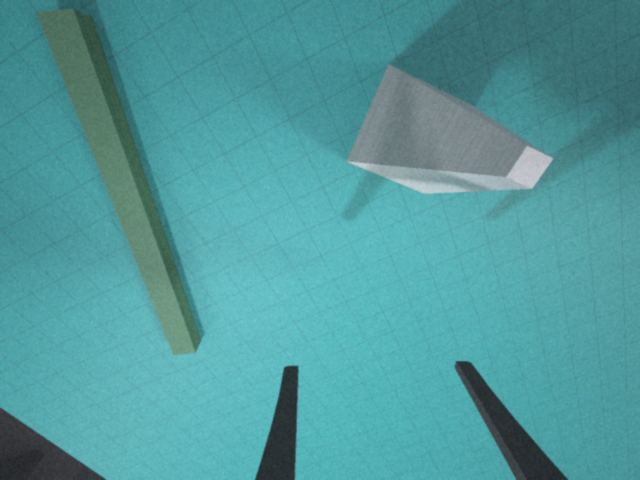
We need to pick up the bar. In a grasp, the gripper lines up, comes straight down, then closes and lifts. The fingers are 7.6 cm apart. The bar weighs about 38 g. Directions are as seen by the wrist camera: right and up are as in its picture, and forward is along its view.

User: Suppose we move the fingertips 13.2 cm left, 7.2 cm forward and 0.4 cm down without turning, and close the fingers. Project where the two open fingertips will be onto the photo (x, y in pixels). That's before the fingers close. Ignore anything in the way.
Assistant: (124, 329) and (230, 327)

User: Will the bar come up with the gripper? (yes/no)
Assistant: yes

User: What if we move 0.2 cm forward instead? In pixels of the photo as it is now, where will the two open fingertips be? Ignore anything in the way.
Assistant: (299, 366) and (452, 362)

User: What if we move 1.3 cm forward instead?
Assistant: (300, 357) and (443, 353)

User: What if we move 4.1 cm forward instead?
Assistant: (303, 338) and (424, 335)
